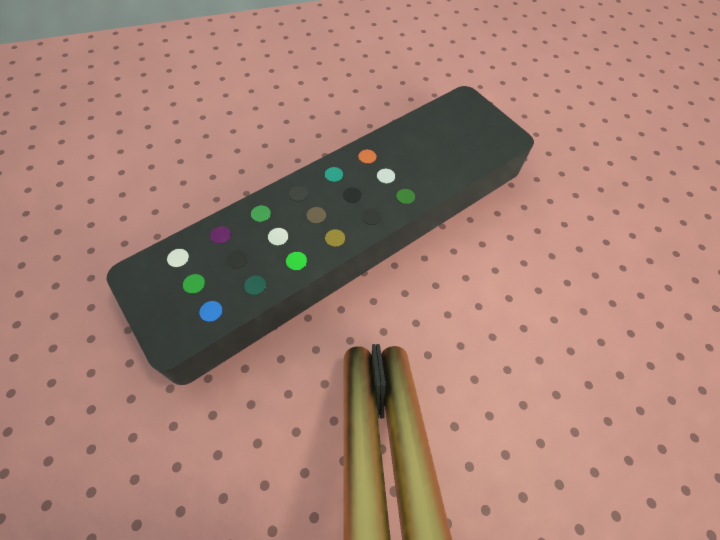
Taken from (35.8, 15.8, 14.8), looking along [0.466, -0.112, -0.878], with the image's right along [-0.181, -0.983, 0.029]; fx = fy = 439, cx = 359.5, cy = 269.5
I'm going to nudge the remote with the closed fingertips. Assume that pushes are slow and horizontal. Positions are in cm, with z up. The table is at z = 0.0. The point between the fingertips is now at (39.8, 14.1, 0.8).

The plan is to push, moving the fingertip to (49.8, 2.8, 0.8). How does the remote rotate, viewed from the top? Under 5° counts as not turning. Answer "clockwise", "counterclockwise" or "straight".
straight

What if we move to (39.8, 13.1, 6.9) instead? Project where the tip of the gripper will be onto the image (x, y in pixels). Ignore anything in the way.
(440, 263)

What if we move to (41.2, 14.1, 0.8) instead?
(367, 322)

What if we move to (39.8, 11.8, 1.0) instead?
(444, 345)

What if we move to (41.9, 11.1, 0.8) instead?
(445, 291)

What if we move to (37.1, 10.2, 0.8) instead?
(517, 422)

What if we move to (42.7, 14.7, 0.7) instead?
(344, 286)
